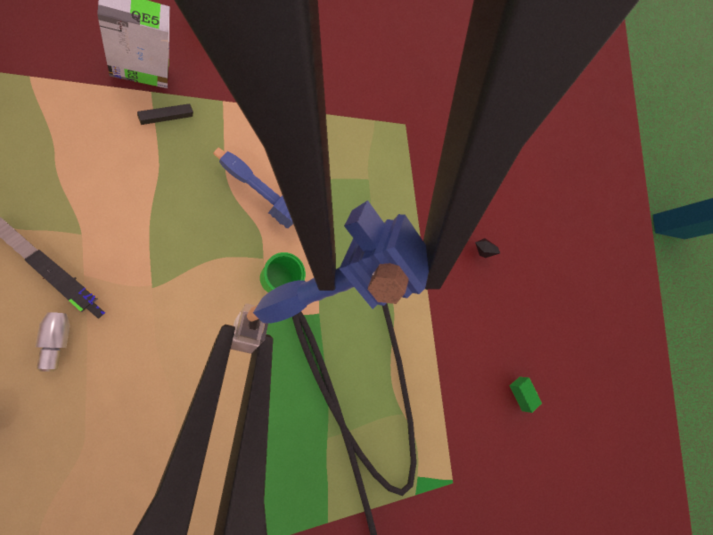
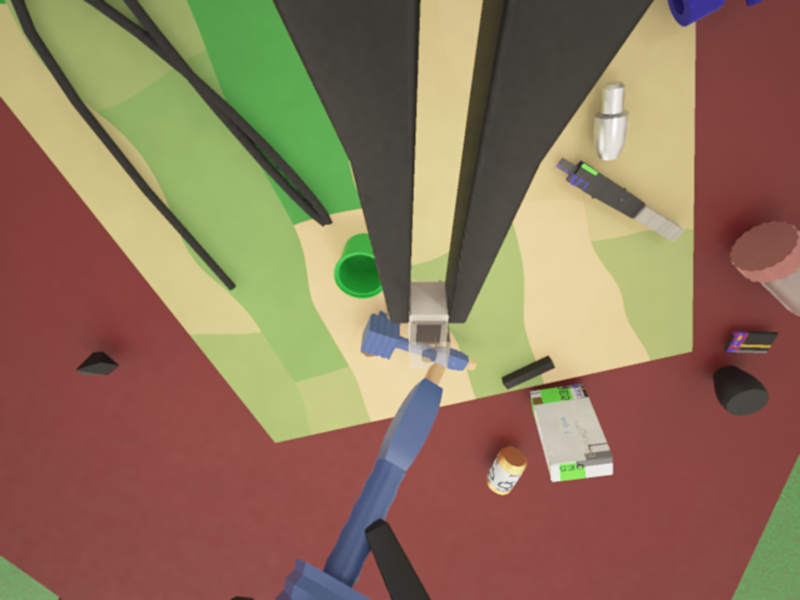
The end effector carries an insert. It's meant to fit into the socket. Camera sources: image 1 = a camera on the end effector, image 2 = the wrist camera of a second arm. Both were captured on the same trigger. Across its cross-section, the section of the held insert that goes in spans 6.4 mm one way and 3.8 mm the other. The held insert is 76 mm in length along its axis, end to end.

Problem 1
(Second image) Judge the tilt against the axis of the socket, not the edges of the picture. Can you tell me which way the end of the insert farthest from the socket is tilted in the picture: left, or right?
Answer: Left
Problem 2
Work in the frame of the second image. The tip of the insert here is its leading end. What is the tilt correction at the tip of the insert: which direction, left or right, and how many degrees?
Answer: Left, 26°
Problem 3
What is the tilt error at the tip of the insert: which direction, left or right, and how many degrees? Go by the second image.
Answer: Right, 26°
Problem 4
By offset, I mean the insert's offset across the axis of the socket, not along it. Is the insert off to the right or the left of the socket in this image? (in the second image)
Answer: The right
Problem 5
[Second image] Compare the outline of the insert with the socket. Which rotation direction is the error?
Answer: Clockwise
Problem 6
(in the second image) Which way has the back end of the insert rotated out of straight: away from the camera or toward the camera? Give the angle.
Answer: Away from the camera, 3°
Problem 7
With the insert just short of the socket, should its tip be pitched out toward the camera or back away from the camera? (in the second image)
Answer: Back away from the camera
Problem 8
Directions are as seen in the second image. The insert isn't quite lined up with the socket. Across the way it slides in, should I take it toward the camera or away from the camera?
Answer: toward
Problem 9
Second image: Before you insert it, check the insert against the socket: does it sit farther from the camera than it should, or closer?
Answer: Farther
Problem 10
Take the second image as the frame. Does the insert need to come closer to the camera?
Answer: Yes.
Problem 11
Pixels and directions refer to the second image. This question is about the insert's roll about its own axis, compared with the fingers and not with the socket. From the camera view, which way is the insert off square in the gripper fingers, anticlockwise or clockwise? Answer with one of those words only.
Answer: clockwise
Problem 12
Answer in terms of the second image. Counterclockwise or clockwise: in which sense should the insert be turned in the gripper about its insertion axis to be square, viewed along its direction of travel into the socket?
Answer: Counterclockwise
